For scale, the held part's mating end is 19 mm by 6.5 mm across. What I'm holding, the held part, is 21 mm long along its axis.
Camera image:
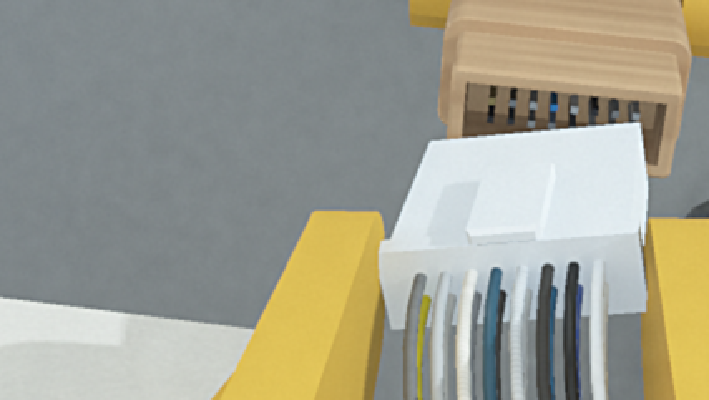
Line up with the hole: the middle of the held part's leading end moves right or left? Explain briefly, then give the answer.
Leading end at (539, 163), hole at (563, 124)
Gap along the axis ≈ 8.7 mm
Pushed straight in, it lands at (541, 122)
Its miss has a component of 21.9 px left
Scale that way ≈ 10.41 px/mm
Offset = 21.9 / 10.41 = 2.1 mm
=> Right

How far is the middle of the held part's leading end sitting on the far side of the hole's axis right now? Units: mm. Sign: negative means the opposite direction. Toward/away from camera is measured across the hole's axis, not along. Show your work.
Leading end at (539, 163), hole at (563, 124)
Gap along the axis ≈ 8.7 mm
Pushed straight in, it lands at (541, 122)
Its miss has a component of 2.1 px toward the camera
Scale that way ≈ 9.43 px/mm
Offset = 2.1 / 9.43 = 0.2 mm
=> -0.2

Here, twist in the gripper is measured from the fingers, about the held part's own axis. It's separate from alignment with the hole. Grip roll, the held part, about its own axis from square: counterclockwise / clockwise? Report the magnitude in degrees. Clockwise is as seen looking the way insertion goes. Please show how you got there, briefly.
Across its leading end, its midline runs from (437, 172) to (644, 154)
Square in the fingers, that would run from (435, 156) to (644, 169)
So it's rolled about 9° counterclockwise
=> Counterclockwise, 9 degrees

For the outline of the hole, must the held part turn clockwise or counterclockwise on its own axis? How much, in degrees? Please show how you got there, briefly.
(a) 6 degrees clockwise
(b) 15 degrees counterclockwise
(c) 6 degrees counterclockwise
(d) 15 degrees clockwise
Across its leading end, its midline runs from (437, 172) to (644, 154)
Matched to the hole, that would run from (435, 148) to (643, 178)
So it's rolled about 15° counterclockwise
=> d

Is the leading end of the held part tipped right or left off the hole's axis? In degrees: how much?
Right, 5 degrees

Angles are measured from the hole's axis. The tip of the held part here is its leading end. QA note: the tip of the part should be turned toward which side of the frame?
Left

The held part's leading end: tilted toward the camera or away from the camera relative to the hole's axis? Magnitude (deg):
0 degrees
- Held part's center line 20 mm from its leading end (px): (512, 277)
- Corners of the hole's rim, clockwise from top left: (466, 82), (667, 103), (657, 166), (460, 145)
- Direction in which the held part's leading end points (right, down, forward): [0.10, -0.45, 0.89]
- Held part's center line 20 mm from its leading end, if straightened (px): (534, 279)
